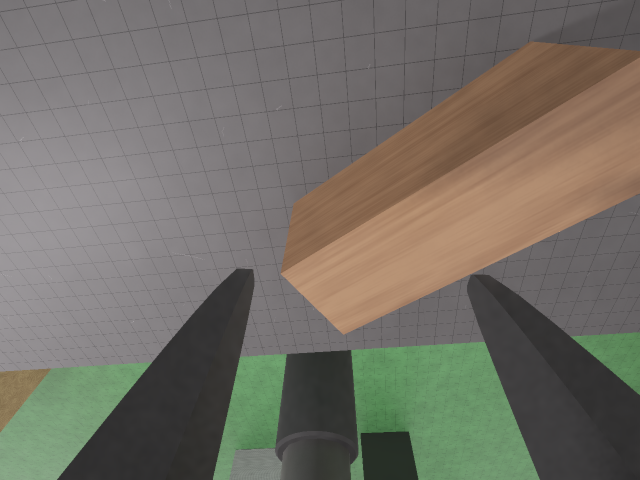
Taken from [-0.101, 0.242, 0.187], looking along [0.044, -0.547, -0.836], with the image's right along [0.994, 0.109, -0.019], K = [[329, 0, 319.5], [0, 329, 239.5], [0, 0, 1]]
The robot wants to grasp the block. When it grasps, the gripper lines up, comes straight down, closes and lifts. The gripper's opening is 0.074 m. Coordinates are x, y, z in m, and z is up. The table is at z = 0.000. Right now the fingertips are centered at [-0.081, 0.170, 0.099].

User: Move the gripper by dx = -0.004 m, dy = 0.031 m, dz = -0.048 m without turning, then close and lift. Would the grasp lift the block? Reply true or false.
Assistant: false
